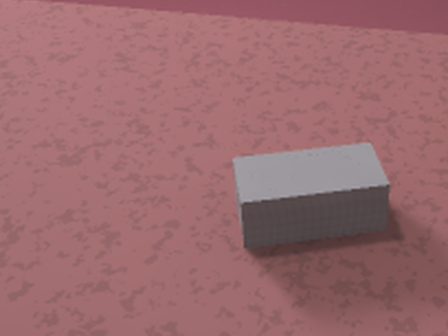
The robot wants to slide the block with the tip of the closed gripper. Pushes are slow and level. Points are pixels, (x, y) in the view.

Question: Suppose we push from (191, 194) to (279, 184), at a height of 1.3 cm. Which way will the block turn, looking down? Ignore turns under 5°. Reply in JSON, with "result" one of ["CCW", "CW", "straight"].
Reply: {"result": "CW"}
